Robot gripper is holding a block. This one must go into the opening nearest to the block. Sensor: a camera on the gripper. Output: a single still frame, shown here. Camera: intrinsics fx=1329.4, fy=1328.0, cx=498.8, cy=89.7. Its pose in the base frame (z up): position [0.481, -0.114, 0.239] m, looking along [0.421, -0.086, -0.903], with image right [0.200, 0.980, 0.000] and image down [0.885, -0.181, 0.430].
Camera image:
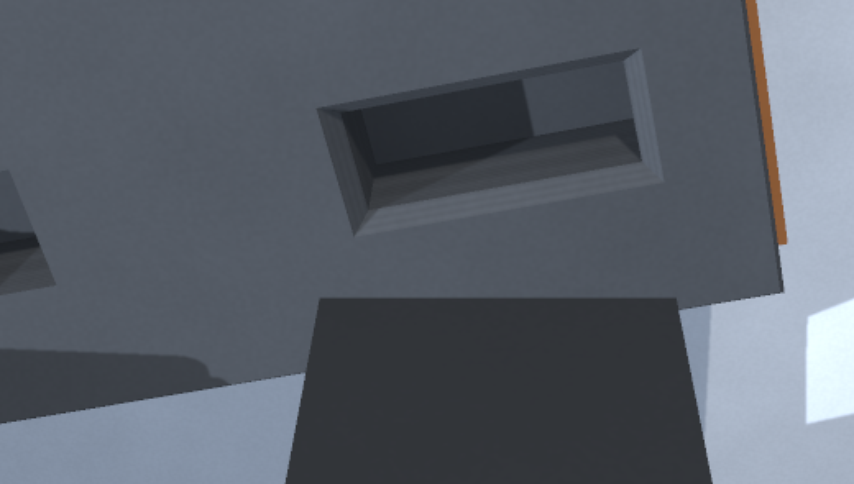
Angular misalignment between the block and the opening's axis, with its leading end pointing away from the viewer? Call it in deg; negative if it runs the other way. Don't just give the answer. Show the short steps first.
If it were straight, the block would be seen about 37° from end-on
It's seen about 40° from end-on
Its back end leans 40 - 37 = 3° away from the viewer, so its leading end points toward the viewer
So: -3
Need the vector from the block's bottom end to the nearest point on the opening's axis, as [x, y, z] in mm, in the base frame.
[-3.3, 0.1, 0.0]
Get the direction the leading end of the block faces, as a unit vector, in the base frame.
[-0.06, 0.01, -1.00]
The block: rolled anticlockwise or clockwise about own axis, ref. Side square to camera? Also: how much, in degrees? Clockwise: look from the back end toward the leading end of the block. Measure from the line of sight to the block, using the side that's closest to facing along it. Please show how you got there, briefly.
Across its leading end, its midline runs from [324, 350] to [671, 349]
Square to the camera, that would run from [324, 351] to [671, 349]
So it's rolled about 0°
So: 0°
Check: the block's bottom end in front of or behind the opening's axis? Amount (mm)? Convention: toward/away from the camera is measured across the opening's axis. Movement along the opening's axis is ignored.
3.2 mm behind
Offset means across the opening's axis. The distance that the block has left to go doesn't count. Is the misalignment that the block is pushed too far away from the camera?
Yes
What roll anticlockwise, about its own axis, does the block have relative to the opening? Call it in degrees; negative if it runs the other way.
-12
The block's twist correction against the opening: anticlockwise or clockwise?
The twist correction is anticlockwise.
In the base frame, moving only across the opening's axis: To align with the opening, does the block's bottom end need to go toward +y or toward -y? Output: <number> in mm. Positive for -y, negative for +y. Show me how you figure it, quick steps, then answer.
Move to the right ≈ -0.6 mm, along [0.21, 0.98, 0.00]
Move away from the viewer ≈ -3.2 mm, along [0.98, -0.21, 0.00]
y: -0.6 × 0.98 + -3.2 × -0.21 = 0.1 mm
So: -0.1
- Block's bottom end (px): [498, 350]
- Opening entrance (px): [492, 145]
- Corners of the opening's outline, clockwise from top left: [338, 120], [625, 68], [644, 170], [366, 219]
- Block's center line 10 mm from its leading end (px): [498, 429]
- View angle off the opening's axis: 28°
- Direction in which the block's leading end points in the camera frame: [0.00, -0.48, 0.88]
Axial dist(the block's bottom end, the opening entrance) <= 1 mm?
No
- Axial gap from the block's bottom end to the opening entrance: 32.8 mm
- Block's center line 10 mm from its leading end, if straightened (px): [497, 423]
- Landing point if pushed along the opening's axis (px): [498, 171]
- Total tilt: 3°
